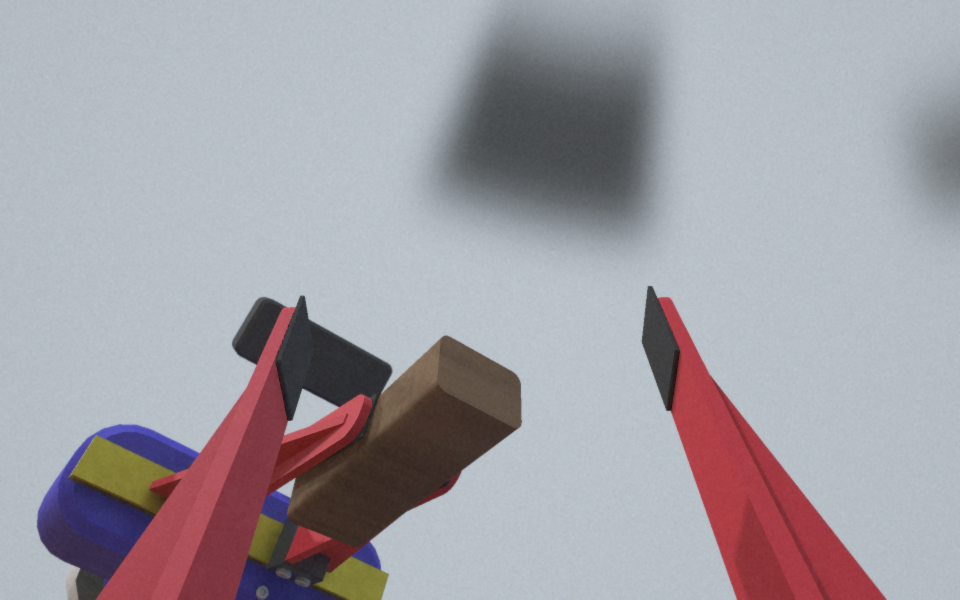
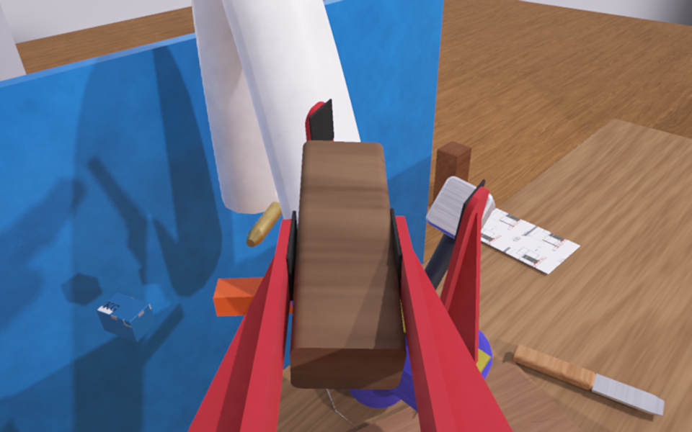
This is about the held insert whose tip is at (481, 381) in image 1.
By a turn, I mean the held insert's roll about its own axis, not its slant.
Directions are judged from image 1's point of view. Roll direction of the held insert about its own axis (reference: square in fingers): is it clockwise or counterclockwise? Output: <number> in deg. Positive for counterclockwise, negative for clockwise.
4

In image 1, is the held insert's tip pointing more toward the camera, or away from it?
toward

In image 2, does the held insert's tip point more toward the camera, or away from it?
away

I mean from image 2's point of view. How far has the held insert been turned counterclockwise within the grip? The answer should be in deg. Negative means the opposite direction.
-4

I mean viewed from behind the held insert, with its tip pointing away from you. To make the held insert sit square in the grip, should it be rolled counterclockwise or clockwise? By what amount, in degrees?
4° counterclockwise
